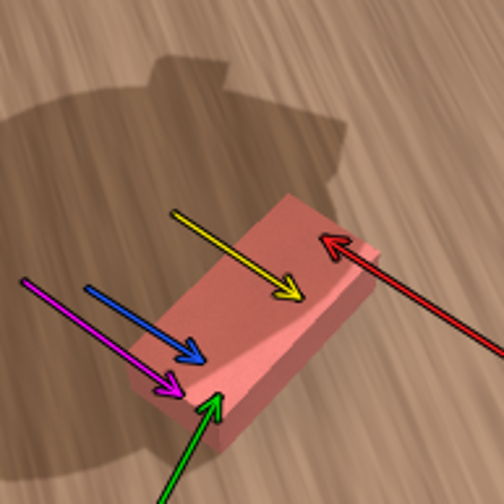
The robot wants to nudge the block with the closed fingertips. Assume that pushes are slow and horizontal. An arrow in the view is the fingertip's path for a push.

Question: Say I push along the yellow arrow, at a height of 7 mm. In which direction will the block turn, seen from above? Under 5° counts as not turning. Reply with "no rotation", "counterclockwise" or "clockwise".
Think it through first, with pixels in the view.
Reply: The push goes from [174, 214] to [299, 297].
In the view, it goes mostly right.
The center of mass is at [255, 320].
The push's line passes above the center of mass.
Pushing right, above the center of mass, turns it clockwise.
Answer: clockwise
